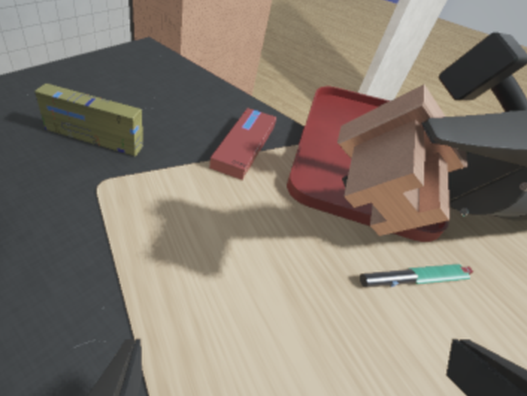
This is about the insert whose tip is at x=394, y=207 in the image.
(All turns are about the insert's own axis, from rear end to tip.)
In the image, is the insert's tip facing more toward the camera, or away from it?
Toward
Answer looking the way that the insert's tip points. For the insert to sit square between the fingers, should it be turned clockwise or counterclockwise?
Clockwise
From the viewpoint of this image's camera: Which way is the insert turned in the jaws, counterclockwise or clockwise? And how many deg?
Clockwise, 15°
